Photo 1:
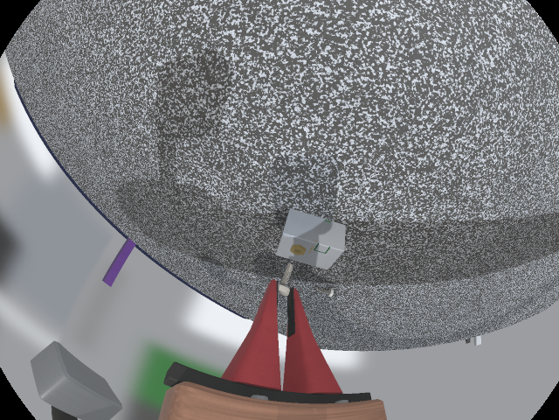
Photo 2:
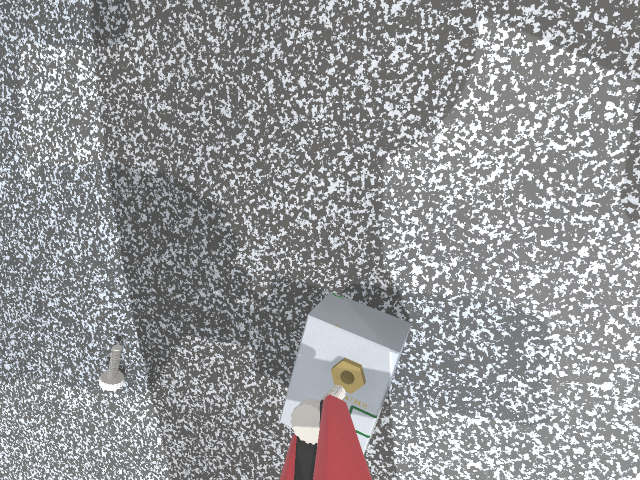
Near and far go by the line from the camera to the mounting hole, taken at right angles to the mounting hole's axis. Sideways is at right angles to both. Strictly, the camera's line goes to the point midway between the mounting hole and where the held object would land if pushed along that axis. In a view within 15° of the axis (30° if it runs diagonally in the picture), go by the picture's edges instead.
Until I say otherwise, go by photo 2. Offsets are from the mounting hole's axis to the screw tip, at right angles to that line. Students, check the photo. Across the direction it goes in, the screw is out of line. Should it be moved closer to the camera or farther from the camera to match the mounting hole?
Farther
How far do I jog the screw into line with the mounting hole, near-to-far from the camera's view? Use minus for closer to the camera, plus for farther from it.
+2.5 mm
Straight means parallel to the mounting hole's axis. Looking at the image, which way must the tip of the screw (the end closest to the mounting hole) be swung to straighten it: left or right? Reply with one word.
left
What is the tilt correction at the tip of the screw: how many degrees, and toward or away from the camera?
4° toward the camera
